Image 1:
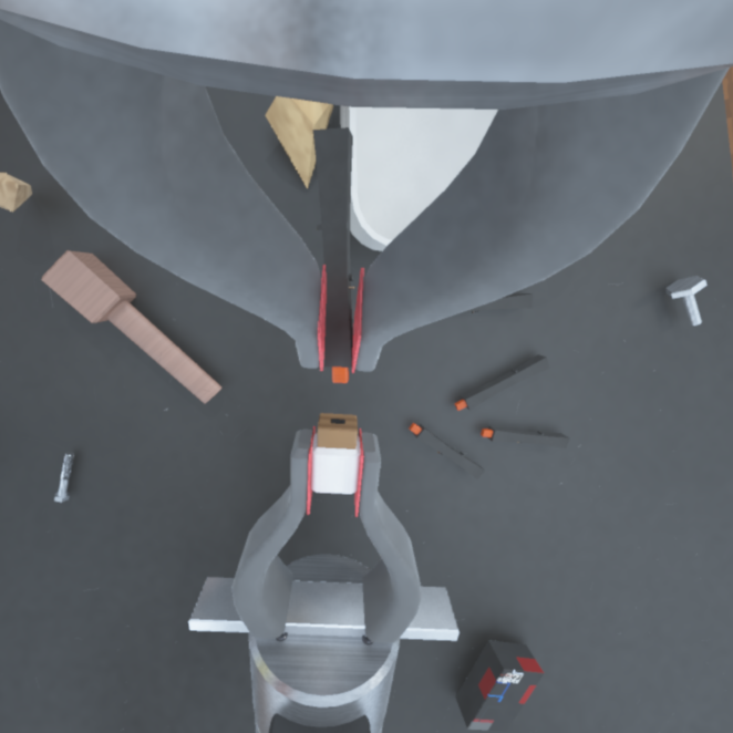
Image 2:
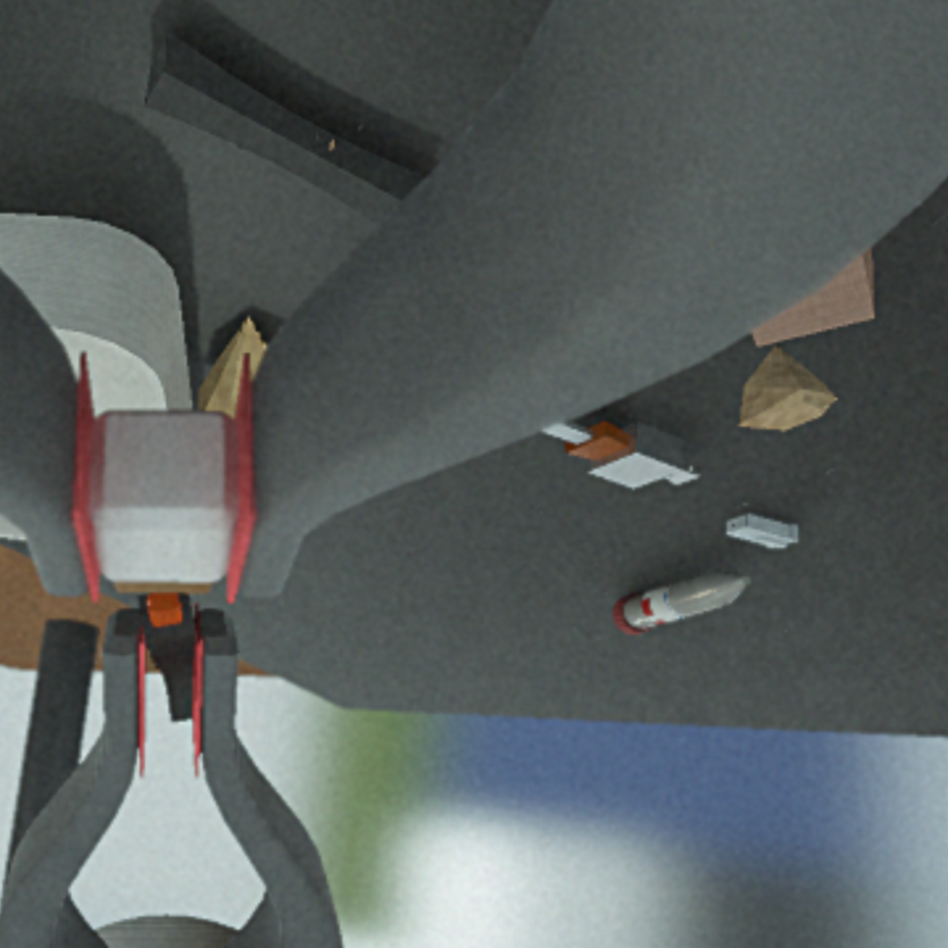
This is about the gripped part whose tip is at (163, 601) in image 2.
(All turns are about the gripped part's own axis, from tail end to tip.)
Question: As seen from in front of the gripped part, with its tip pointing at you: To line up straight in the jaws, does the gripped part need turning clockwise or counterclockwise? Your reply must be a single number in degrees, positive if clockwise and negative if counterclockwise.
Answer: +8
